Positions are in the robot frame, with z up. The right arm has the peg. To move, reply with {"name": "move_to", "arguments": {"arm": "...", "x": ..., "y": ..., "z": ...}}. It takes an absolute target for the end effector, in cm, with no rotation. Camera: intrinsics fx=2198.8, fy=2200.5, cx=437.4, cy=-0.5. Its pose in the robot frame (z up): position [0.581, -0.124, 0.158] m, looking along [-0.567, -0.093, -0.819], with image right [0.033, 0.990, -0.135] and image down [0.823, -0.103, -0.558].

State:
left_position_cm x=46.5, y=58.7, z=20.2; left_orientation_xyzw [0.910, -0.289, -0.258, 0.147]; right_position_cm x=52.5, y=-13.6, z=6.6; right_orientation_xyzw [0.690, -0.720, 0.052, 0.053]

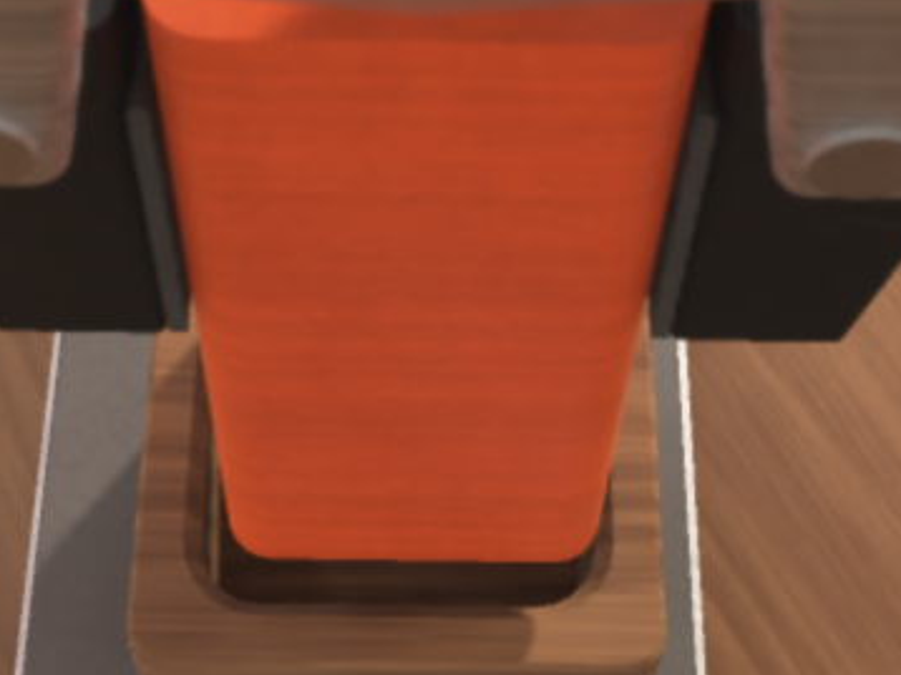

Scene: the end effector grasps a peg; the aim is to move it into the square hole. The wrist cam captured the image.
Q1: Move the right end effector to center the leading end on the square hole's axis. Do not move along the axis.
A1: {"name": "move_to", "arguments": {"arm": "right", "x": 52.5, "y": -13.7, "z": 6.6}}
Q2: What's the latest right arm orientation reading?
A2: [0.690, -0.720, 0.052, 0.053]
